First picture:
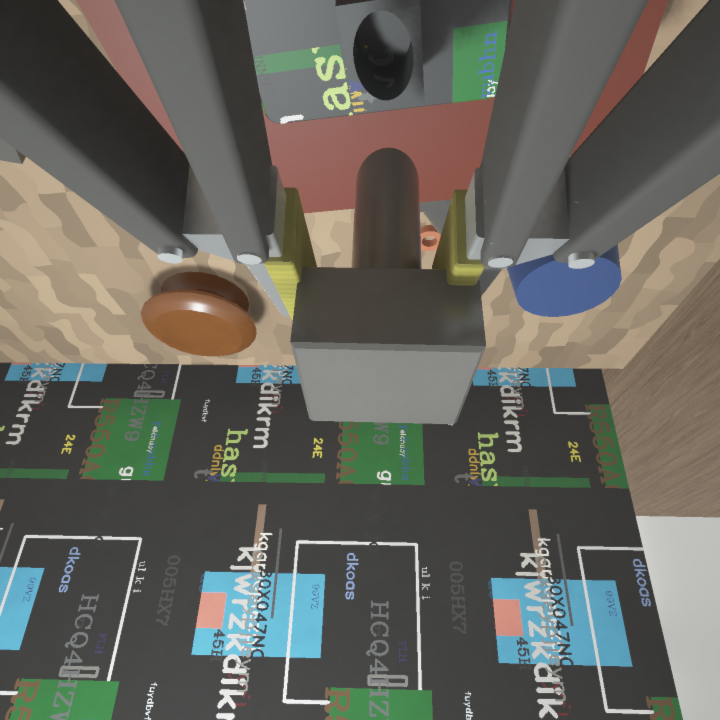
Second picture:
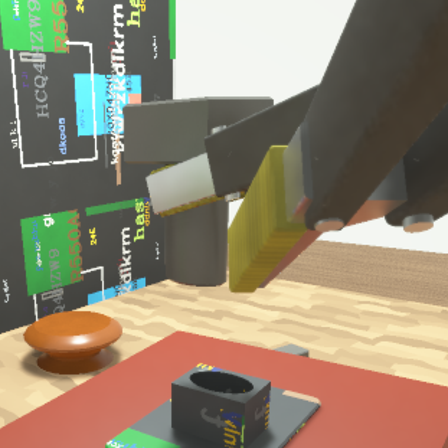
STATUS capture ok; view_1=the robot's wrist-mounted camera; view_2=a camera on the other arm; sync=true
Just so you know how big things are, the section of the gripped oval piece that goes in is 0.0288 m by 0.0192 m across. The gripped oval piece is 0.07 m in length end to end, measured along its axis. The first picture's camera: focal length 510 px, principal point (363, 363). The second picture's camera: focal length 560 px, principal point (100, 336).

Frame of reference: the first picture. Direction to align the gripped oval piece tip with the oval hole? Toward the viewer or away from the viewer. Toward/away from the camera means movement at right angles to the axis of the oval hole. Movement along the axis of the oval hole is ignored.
Toward
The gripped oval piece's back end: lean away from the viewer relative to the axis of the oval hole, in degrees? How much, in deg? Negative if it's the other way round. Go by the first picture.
0
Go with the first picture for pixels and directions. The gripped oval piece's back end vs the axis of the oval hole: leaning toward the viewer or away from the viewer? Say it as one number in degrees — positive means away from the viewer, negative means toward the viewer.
0
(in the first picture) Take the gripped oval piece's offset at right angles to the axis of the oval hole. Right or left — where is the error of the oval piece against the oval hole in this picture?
Right
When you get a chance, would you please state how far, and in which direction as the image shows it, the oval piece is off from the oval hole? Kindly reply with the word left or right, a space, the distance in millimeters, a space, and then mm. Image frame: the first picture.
right 1.3 mm
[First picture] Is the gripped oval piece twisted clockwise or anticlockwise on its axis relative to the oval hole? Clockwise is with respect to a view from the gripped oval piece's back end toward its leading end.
Clockwise
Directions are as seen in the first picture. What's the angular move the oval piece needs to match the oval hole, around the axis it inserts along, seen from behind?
8 degrees counterclockwise
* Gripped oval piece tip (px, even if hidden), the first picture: (387, 185)
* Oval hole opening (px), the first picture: (383, 58)
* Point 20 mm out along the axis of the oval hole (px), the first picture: (383, 96)
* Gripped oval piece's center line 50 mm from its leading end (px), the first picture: (385, 321)
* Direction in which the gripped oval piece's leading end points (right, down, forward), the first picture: [0.03, -0.87, 0.49]
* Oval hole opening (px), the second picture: (220, 381)
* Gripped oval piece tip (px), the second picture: (195, 280)
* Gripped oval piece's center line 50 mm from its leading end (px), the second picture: (196, 156)
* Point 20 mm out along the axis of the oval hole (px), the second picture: (221, 338)
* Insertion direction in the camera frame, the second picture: [0.05, 0.94, 0.35]
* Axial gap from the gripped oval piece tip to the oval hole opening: 43.8 mm
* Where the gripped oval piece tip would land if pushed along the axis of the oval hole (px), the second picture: (194, 374)
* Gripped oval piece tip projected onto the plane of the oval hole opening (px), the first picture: (387, 96)
